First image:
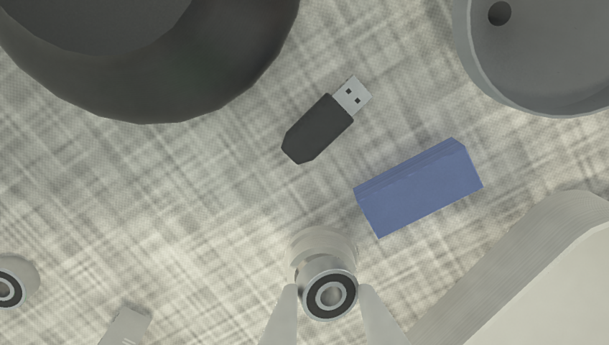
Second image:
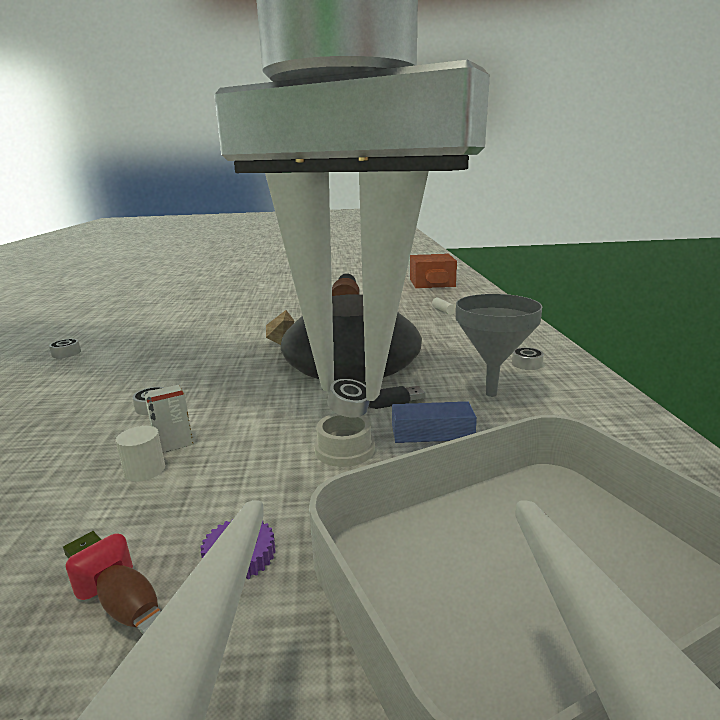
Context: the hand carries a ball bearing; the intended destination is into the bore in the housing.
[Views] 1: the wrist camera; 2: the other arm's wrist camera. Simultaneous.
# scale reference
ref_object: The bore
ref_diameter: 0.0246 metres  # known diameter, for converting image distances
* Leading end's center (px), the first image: [323, 281]
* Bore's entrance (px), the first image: [322, 277]
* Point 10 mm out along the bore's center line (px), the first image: [323, 291]
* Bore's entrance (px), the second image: [343, 425]
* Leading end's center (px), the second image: [347, 404]
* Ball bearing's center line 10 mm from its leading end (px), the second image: [350, 390]
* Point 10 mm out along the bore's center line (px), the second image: [343, 409]
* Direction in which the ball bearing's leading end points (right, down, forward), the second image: [-0.21, 0.86, 0.47]
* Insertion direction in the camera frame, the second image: [0.03, 0.93, 0.38]
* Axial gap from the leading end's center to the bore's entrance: 10.6 mm
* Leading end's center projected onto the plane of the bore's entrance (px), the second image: [348, 421]
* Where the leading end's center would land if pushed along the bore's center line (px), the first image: [322, 267]
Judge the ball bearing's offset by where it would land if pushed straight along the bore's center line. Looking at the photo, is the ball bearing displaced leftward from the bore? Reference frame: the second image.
No
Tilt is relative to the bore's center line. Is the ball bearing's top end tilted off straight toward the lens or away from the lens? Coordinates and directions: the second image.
Toward the lens, 8 degrees.
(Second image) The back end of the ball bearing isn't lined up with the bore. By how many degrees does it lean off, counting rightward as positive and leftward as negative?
+13°
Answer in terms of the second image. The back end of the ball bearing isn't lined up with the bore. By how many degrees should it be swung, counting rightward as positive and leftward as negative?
-13°
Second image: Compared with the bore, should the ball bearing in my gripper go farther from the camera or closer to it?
It should go closer to the camera.
